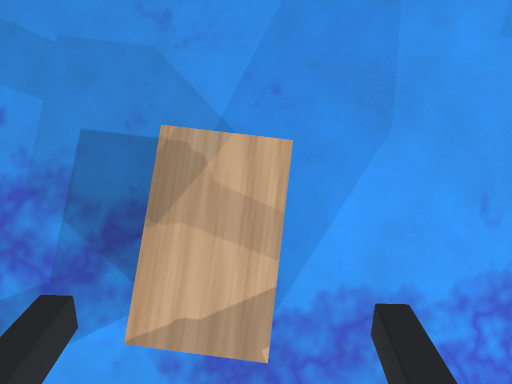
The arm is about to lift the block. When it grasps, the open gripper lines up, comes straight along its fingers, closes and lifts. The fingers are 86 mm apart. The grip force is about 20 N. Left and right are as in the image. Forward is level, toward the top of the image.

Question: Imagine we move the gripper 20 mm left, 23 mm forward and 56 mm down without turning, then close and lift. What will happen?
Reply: It's held firmly, and lifts cleanly.

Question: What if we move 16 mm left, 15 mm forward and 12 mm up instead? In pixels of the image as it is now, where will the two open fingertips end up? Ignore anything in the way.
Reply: (2, 261) and (323, 269)
